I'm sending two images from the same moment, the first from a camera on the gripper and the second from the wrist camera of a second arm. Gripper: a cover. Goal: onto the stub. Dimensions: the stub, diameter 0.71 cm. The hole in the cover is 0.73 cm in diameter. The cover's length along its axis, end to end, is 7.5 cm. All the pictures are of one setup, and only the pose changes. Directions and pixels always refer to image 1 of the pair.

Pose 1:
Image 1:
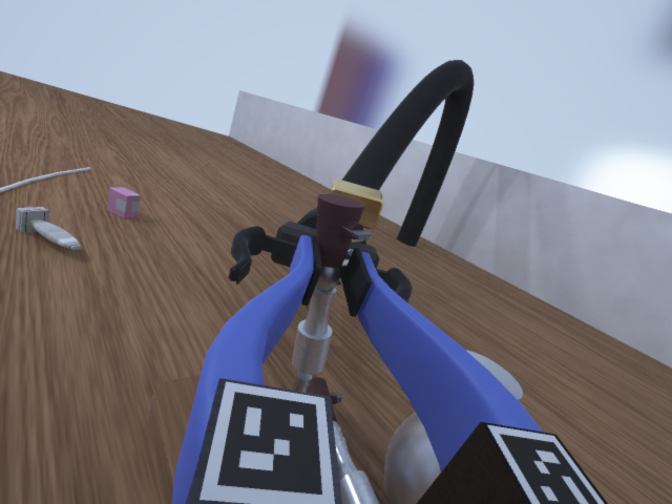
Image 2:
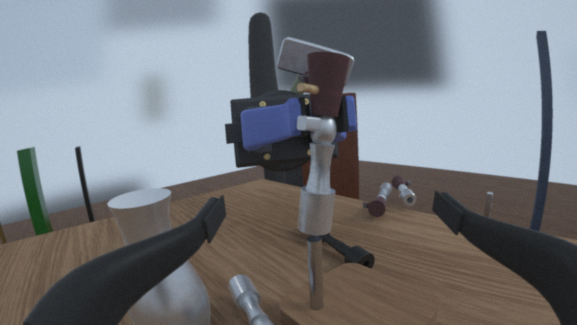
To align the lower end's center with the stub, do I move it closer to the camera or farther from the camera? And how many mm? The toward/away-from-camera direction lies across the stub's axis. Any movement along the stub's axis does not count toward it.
1 mm closer
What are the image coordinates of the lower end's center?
x=308, y=363
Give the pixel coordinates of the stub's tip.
x=304, y=375

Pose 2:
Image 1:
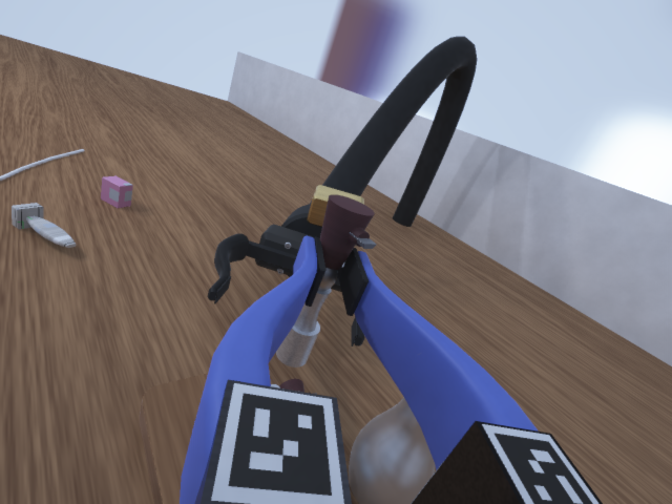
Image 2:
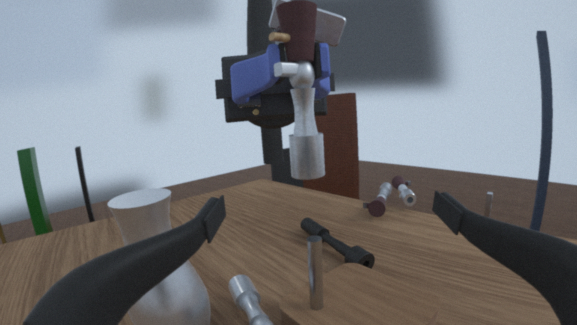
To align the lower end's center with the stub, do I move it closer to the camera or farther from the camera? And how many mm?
5 mm farther
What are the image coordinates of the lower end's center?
x=291, y=355
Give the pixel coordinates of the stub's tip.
x=274, y=390
